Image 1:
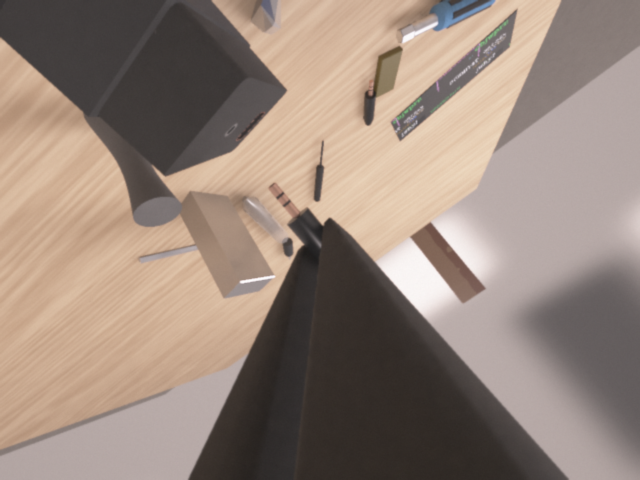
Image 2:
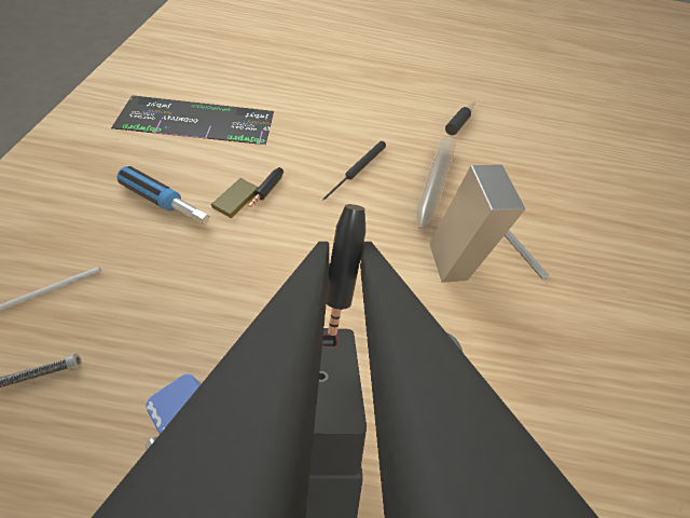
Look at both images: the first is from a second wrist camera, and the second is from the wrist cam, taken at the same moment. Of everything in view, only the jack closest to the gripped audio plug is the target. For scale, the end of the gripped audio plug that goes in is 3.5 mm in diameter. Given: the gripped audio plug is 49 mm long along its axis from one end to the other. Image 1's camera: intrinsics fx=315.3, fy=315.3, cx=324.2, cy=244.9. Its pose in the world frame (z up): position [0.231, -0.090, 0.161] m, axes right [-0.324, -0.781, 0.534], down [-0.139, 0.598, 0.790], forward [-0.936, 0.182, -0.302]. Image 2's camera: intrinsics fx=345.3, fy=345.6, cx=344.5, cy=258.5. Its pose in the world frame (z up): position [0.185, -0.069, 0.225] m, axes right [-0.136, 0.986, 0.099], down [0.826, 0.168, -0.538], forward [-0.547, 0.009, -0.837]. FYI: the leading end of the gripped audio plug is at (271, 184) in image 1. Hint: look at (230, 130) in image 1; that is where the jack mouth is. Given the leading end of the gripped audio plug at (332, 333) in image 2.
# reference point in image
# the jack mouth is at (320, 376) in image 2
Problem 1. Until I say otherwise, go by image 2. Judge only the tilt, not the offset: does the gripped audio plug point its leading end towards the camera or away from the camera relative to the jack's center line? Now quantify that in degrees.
Away, 1 degree
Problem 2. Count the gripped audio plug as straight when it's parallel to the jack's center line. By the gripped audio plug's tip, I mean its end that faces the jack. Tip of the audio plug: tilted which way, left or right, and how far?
5° to the left
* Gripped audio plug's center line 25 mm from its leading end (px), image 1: (316, 239)
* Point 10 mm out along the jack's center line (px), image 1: (253, 153)
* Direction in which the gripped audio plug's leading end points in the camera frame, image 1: [-0.62, -0.74, -0.25]
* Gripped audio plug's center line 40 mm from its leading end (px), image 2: (350, 233)
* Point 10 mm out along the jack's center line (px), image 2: (322, 356)
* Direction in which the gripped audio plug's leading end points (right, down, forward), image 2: [-0.16, 0.90, 0.41]
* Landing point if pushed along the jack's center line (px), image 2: (328, 378)
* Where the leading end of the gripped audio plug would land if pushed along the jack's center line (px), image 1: (223, 137)
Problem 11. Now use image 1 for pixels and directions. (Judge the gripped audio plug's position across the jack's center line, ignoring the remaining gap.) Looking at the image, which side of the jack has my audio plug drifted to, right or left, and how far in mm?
Left, 3.2 mm
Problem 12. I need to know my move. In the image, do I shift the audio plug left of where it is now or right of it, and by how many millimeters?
Right of it, 3.2 mm
